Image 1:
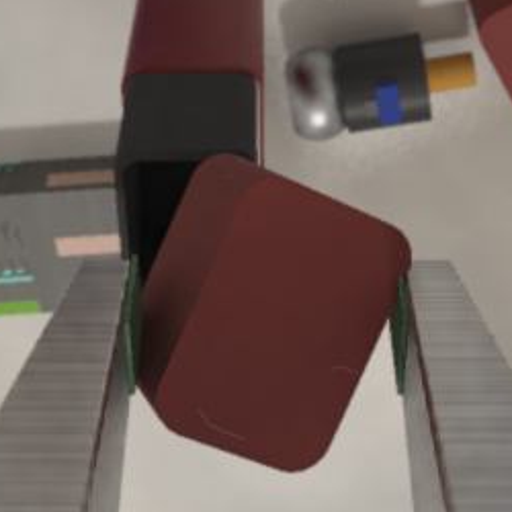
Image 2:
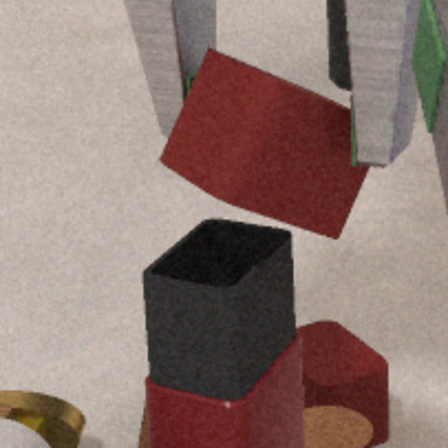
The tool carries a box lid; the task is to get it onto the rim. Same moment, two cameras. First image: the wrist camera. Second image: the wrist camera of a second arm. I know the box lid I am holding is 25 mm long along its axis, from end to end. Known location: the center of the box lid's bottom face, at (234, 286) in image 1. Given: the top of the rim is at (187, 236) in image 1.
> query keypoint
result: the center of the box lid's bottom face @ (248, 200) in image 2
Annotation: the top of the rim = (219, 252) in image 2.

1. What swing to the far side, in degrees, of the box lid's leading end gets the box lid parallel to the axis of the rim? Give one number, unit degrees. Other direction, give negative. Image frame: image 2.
14.8

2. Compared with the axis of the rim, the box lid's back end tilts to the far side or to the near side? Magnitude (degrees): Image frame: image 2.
far side, 14.8 degrees

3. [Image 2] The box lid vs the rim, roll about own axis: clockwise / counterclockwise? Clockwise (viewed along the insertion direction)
clockwise

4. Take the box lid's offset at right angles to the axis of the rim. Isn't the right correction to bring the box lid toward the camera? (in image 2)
No

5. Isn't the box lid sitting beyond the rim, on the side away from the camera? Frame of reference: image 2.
No

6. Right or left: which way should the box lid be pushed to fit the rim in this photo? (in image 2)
It should be pushed to the left.

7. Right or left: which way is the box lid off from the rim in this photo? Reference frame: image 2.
It's off to the right.

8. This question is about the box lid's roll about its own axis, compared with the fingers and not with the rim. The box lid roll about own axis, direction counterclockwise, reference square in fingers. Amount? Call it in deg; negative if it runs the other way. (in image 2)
-25.2
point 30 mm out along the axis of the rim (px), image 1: (177, 364)
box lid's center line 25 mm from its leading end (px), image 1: (285, 328)
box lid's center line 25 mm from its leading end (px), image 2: (298, 87)
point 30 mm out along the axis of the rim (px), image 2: (211, 116)
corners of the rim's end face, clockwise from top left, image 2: (136, 276), (207, 216), (296, 230), (231, 294)
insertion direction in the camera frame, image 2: [0.06, 0.97, 0.24]
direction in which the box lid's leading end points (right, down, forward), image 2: [-0.40, 0.92, 0.01]
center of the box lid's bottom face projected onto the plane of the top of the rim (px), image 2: (251, 258)
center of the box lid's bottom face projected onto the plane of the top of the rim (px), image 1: (235, 235)
